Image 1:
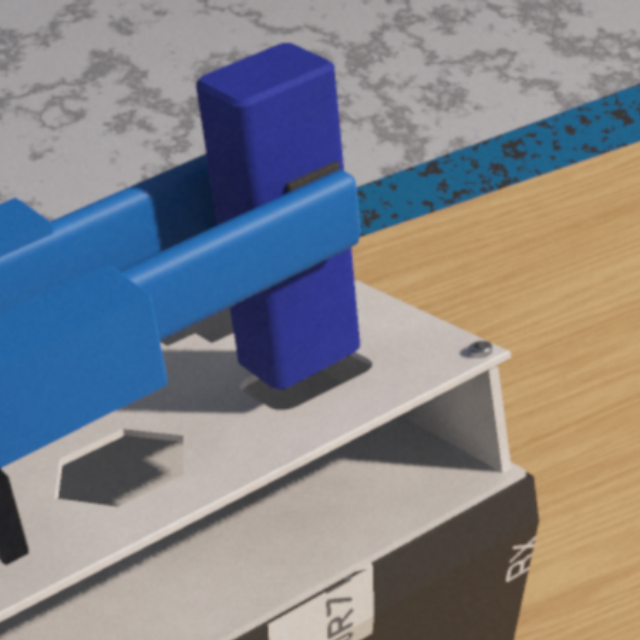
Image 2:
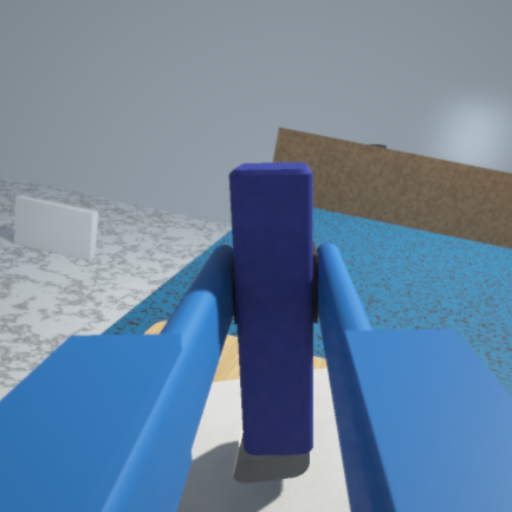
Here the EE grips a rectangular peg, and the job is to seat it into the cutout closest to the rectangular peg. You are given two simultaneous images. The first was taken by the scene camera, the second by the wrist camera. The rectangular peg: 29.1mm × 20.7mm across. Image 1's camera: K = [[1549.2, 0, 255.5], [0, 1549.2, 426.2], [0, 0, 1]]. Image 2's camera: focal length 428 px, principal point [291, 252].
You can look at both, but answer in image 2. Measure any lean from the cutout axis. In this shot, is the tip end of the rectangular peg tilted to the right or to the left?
It's tilted to the left.
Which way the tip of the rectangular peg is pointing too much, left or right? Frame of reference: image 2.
It points too much to the left.
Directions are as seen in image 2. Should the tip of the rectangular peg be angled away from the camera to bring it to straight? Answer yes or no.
no
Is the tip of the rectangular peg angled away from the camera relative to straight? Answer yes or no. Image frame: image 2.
yes
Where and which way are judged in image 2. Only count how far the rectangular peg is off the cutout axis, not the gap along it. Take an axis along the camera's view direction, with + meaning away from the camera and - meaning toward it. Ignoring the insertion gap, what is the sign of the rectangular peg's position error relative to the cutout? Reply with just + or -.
-
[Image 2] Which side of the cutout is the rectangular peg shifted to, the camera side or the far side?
The camera side, 3.5 mm.
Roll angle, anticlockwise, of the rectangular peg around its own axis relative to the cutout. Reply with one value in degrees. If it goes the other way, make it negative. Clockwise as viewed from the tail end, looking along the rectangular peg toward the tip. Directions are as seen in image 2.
+2
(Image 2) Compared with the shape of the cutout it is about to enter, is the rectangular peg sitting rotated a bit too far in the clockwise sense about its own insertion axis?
No
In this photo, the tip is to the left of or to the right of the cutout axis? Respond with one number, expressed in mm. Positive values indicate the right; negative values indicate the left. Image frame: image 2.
+3.0
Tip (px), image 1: [299, 356]
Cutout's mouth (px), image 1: [306, 375]
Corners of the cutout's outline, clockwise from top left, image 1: [232, 384], [329, 338], [380, 365], [280, 414]
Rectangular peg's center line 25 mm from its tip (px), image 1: [289, 276]
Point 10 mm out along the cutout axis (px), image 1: [299, 342]
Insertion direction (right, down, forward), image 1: [0.19, 0.84, 0.50]
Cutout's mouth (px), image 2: [273, 442]
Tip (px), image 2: [279, 425]
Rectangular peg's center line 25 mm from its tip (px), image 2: [277, 355]
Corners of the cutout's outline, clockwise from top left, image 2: [244, 416], [308, 408], [309, 476], [229, 484]
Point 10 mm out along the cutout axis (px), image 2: [268, 416]
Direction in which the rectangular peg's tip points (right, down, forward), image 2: [0.02, 0.96, 0.26]
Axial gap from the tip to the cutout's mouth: 8.4 mm
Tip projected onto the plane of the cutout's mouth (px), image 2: [283, 447]
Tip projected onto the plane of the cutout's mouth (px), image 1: [305, 383]
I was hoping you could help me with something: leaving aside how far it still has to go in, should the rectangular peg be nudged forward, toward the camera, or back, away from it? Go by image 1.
back
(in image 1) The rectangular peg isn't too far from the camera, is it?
No, it isn't.
